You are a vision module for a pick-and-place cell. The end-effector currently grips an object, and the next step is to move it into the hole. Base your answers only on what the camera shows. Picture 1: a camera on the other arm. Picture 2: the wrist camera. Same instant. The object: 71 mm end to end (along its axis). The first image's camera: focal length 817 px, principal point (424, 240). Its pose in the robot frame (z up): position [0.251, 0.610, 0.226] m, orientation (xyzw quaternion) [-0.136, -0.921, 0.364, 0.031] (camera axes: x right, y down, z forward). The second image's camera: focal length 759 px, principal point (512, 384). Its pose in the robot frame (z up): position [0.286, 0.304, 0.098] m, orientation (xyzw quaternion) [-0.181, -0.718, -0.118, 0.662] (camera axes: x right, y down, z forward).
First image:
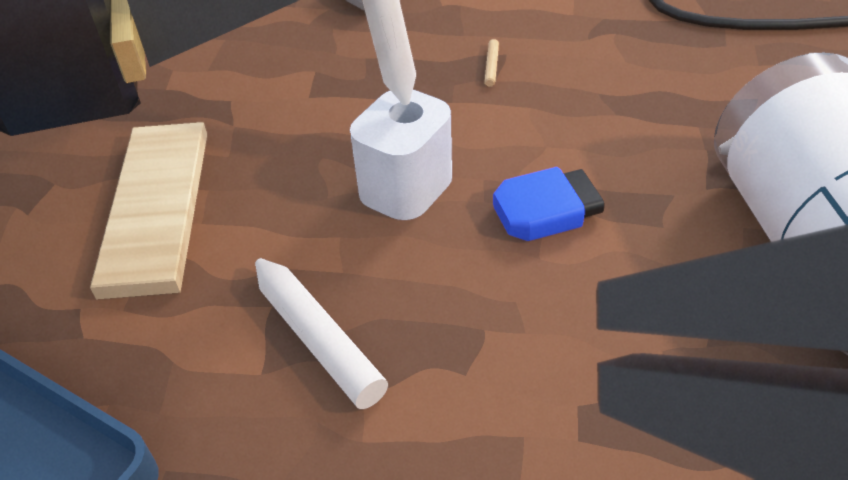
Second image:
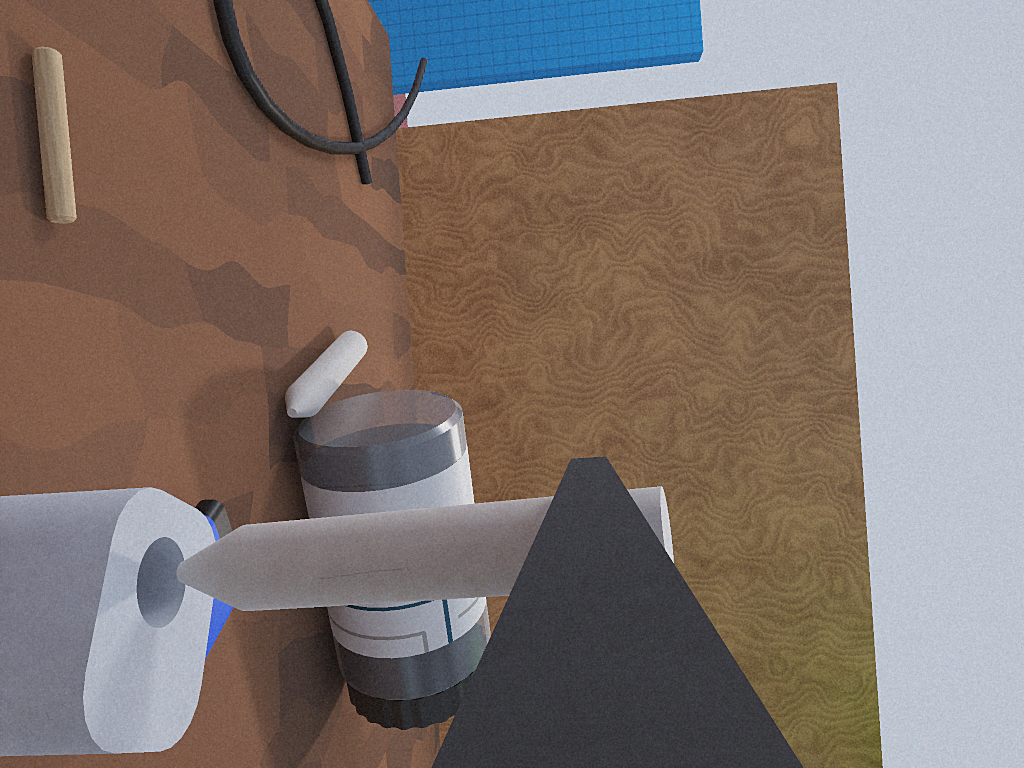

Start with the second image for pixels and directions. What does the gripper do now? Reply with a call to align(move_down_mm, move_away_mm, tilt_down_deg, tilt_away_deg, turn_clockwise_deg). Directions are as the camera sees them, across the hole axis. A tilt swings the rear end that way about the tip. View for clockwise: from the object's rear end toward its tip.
align(1.3, 0.3, 1, 10, 0)
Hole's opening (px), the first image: (405, 112)
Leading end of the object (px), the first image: (405, 102)
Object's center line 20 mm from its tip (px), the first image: (394, 56)
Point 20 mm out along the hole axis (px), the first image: (402, 67)
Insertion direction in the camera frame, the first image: [0.04, 0.68, 0.73]
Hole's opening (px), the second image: (162, 581)
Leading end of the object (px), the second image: (183, 572)
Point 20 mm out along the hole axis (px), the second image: (292, 575)
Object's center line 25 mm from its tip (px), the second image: (334, 560)
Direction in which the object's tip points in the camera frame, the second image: [-0.96, 0.13, 0.25]
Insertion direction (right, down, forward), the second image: [-0.99, 0.07, 0.10]
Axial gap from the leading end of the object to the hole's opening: 3.4 mm
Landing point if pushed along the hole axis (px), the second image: (162, 573)
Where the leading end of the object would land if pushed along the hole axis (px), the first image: (406, 109)
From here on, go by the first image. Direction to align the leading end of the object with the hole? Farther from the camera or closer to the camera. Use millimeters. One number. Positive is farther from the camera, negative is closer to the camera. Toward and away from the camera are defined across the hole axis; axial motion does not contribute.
-1.3
